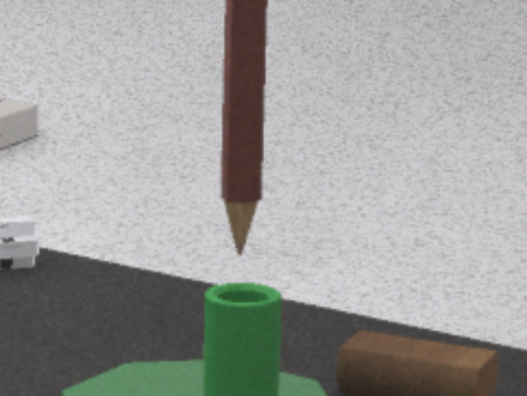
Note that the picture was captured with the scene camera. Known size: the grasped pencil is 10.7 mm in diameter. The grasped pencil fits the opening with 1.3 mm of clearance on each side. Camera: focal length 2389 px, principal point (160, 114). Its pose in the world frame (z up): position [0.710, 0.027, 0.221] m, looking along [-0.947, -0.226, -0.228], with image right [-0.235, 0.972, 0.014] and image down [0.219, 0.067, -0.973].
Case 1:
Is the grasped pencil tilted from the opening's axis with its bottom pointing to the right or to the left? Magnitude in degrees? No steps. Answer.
0°

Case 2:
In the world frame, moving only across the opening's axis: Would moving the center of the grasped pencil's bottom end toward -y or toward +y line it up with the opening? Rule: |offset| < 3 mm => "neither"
neither

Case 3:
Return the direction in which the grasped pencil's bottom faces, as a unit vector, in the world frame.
[0.00, 0.00, -1.00]

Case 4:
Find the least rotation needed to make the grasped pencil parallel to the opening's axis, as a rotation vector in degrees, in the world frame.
[0, 0, 0]

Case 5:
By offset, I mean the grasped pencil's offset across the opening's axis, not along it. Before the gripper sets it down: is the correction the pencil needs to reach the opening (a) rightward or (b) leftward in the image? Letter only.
a

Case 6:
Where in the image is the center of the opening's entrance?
(243, 293)

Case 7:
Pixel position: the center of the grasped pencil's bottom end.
(239, 254)

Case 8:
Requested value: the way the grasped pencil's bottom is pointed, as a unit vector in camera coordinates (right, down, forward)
[-0.02, 0.97, 0.23]

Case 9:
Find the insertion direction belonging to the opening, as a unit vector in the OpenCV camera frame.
[-0.01, 0.97, 0.23]

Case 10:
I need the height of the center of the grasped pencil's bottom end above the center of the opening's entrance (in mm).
10.2 mm

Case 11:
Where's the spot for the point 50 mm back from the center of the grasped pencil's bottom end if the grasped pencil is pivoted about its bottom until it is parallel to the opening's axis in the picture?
(244, 62)

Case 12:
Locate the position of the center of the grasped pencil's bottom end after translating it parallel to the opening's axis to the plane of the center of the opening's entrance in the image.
(238, 293)

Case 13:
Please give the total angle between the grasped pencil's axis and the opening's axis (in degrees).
0°
